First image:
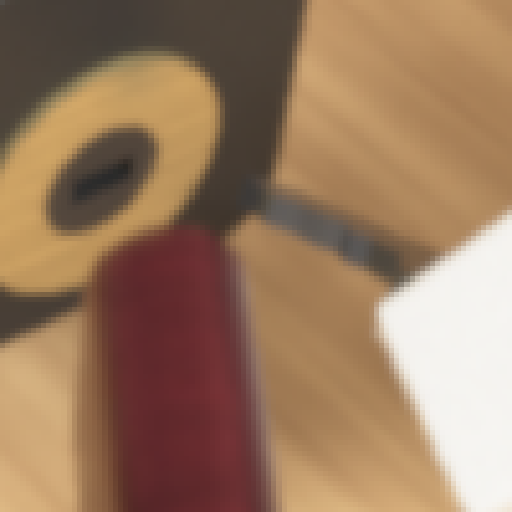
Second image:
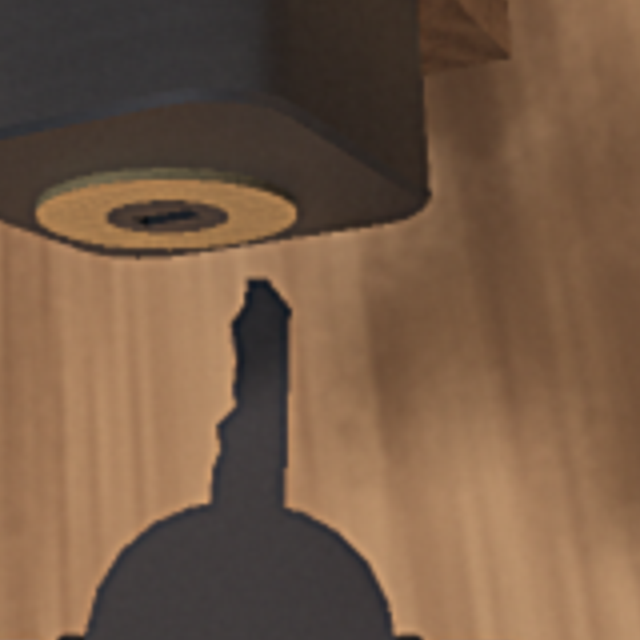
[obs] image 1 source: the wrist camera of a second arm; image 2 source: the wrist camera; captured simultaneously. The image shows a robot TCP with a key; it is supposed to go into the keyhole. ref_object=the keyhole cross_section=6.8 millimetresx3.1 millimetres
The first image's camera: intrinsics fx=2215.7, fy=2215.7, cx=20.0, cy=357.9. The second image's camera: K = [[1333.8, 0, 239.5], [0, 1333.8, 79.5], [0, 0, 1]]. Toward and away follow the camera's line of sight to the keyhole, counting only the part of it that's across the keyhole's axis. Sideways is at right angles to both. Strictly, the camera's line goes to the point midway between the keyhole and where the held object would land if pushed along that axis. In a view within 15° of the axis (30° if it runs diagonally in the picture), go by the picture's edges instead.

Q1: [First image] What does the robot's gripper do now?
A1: Tilt the key's rear end 15 degrees left and 12 degrees to the far side, pivoting on its tip. Roll it 29 degrees counterclockwise, as seen from its rear end. Move the key 9 mm left and 6 mm to the near side. Then slide it straight in.
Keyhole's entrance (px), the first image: (101, 180)
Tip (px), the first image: (247, 192)
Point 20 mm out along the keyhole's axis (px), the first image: (236, 322)
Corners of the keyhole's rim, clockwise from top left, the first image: (71, 182), (133, 154), (130, 179), (69, 206)
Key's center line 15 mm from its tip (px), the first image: (370, 247)
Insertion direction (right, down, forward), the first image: [-0.55, -0.65, 0.52]
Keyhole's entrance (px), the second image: (167, 217)
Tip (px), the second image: (257, 286)
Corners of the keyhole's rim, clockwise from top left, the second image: (130, 218), (188, 209), (204, 216), (147, 225)
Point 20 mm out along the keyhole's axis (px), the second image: (166, 421)
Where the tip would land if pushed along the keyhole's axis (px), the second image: (255, 201)
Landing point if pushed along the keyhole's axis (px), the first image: (192, 137)
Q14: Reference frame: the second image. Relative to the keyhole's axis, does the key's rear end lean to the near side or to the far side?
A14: Near side
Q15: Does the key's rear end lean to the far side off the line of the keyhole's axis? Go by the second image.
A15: No
